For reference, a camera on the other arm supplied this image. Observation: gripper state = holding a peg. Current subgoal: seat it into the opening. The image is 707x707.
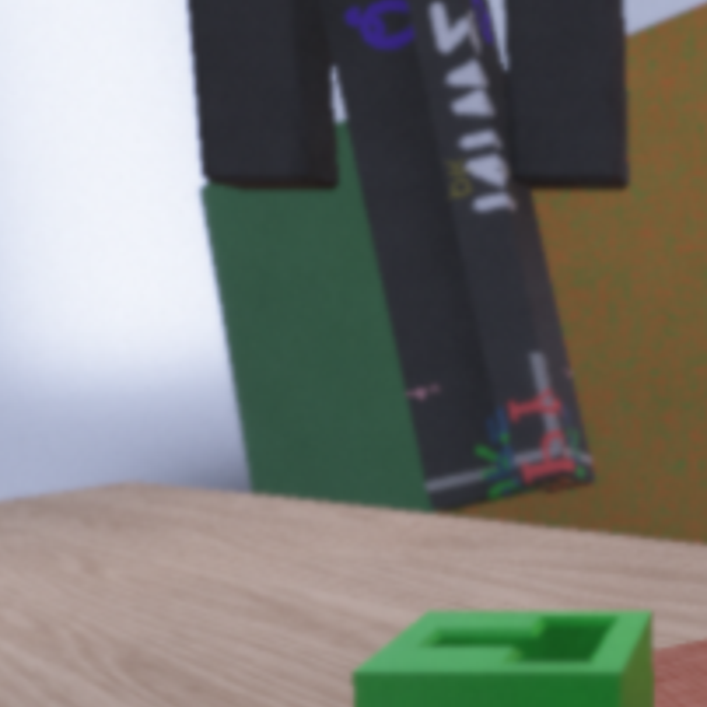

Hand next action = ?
Swing the peg's back end 10° right and 13° toward the camera, pivoting on its tip. Move the peg 0.2 cm toward the camera. Then slide it straight in.

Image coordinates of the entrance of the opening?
(516, 638)

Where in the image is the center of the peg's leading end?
(510, 496)

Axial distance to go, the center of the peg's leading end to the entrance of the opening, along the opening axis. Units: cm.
1.1 cm

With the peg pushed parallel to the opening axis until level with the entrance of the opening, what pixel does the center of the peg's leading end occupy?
(516, 630)
